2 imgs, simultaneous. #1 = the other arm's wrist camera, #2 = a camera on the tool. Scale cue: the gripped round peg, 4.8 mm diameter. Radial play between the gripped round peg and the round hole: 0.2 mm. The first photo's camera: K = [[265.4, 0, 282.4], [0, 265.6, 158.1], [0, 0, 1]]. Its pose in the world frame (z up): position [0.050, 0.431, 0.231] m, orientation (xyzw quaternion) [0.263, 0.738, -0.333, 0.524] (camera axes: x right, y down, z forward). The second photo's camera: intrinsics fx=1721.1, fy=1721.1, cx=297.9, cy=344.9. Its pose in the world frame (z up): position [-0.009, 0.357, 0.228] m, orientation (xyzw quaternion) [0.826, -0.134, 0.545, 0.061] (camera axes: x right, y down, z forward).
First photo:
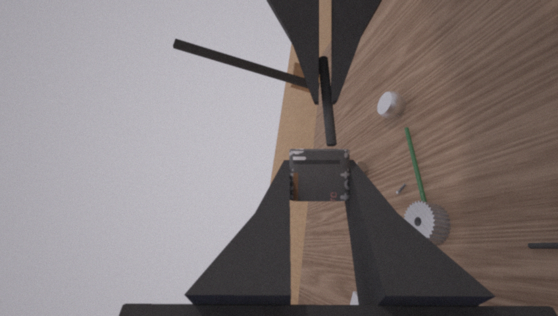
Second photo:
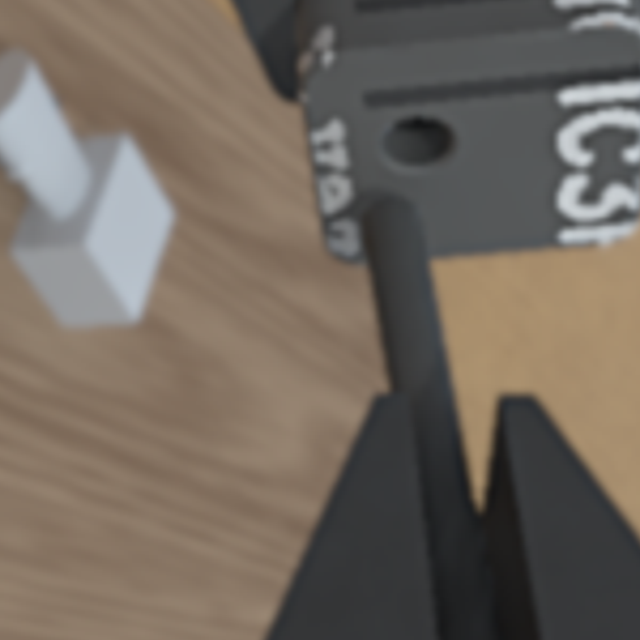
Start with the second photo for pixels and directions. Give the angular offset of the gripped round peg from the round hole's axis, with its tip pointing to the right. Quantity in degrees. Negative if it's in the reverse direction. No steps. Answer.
-5
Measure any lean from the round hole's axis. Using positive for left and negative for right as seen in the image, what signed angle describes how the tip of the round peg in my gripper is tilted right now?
5°
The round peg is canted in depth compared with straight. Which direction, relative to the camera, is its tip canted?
Toward the camera
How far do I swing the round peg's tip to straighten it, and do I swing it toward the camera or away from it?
8°, away from the camera
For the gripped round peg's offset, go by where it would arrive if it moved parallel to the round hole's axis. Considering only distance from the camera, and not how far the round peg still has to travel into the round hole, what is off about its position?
It is too far from the camera
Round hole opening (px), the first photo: (327, 149)
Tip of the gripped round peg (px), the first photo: (331, 146)
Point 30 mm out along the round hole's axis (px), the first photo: (328, 80)
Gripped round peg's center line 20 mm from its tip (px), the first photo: (327, 104)
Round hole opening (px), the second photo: (417, 145)
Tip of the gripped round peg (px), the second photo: (389, 210)
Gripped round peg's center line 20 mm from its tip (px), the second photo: (430, 440)
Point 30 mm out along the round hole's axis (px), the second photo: (448, 479)
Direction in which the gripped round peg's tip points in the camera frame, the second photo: [-0.12, -0.85, 0.51]
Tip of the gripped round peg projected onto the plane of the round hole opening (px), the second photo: (388, 198)
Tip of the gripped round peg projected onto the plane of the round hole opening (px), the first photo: (331, 148)
